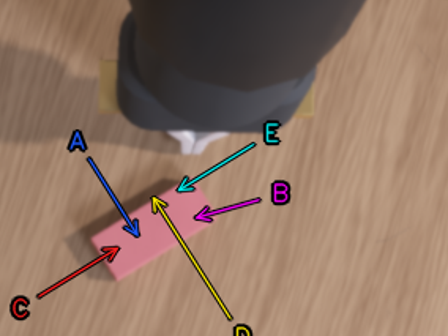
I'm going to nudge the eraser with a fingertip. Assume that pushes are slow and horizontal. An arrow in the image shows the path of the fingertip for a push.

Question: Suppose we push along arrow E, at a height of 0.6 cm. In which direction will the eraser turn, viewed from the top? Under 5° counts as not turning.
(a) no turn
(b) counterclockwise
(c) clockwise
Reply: b
